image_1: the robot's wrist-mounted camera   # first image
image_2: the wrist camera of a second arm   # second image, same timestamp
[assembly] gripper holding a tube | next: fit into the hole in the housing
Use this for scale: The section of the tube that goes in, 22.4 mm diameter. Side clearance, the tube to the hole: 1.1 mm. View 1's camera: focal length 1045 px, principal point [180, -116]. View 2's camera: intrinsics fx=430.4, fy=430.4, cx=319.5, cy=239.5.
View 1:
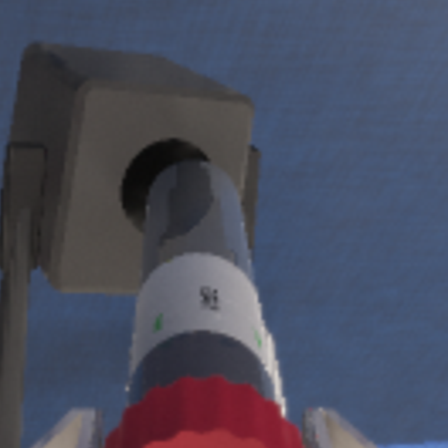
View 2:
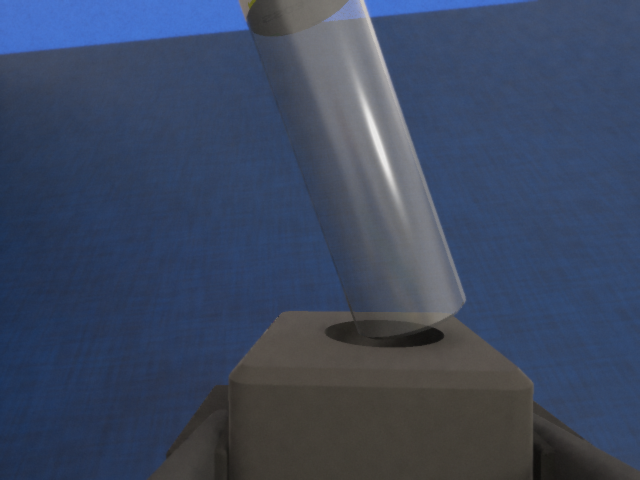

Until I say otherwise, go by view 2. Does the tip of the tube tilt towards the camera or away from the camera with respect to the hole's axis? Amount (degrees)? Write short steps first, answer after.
If it were straight, the tube would be seen about 79° from end-on
It's seen about 73° from end-on
Its tail end leans 79 - 73 = 6° towards the camera, so its tip points away from the camera
So: 6° away

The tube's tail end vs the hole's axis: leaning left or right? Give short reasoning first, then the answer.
Tip at [411, 317]
50 mm back along its center line: [327, 79]
If it were straight, that would be at [412, 67]
The difference has a component of 83.1 px left
At about 5.11 px/mm, that's 83.1 / 5.11 = 16.3 mm
Its tail end leans asin(16.3 / 50) = 19° that way, so its tip points right
So: left

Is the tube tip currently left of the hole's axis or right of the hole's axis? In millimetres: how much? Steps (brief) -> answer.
Tip at [411, 317], hole at [383, 331]
Gap along the axis ≈ 3.6 mm
Pushed straight in, it lands at [411, 335]
Its miss has a component of 28.4 px right
Scale that way ≈ 4.96 px/mm
Offset = 28.4 / 4.96 = 5.7 mm
So: 5.7 mm right

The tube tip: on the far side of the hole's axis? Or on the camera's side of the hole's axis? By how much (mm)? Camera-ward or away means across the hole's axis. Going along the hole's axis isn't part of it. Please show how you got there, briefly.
View 2: tip at [411, 317], hole at [383, 331]
View 1: tip at [193, 204], hole at [168, 188]
Let g be the gap along the axis, d the offset away from view 2's camera, and s the offset to the right in view 2
s ≈ 5.7 mm
In view 2 it looks 3.0 mm out along the axis: 0.97 g + 0.22 d - 0.01 s = 3.0
In view 1 it looks -0.7 mm across the axis (down is positive): -0.9 d - 0.43 s = -0.7
Solving: g = 3.6 mm, d = -1.9 mm
So: 1.9 mm to the camera's side

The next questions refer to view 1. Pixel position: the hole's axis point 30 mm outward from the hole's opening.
[214, 225]

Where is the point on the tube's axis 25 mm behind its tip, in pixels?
[194, 239]

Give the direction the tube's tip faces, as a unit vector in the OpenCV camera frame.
[0.00, 0.00, 1.00]

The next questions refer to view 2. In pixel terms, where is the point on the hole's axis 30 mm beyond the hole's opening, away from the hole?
[383, 187]

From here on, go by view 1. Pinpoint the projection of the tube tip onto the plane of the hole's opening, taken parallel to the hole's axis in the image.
[188, 200]

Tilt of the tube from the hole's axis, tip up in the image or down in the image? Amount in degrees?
0°
